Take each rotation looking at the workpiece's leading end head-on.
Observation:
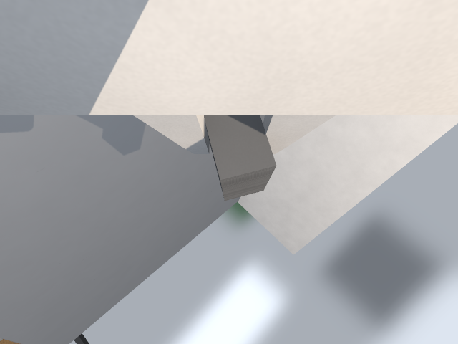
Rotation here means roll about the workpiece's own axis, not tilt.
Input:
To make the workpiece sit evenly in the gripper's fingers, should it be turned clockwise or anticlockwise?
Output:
Anticlockwise

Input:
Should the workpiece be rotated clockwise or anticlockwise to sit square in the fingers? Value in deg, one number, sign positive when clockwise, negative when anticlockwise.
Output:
-15
